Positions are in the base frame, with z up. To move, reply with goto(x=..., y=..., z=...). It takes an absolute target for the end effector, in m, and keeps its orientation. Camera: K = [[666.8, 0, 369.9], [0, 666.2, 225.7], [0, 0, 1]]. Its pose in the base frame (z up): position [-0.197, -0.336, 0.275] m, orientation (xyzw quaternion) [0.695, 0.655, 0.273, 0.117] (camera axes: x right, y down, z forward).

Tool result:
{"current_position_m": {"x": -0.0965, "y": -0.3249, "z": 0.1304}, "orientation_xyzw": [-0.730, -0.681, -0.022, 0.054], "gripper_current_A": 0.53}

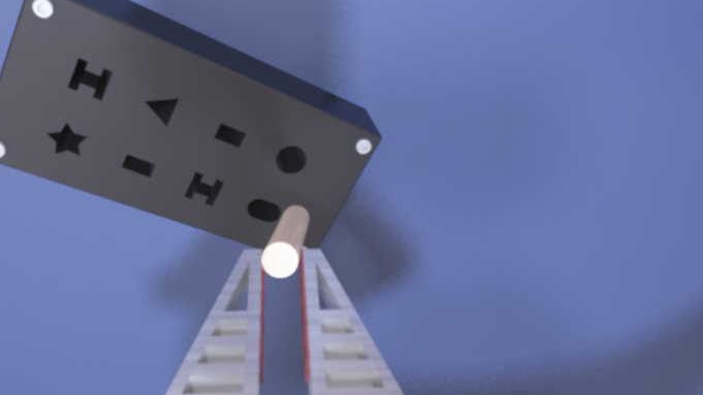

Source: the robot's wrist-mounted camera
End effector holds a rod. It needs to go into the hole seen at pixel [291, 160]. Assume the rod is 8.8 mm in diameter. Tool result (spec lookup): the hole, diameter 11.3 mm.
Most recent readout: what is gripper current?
0.53 A
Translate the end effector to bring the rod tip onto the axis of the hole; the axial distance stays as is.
goto(x=-0.1047, y=-0.3225, z=0.1304)
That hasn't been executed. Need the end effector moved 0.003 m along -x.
goto(x=-0.0995, y=-0.3249, z=0.1304)
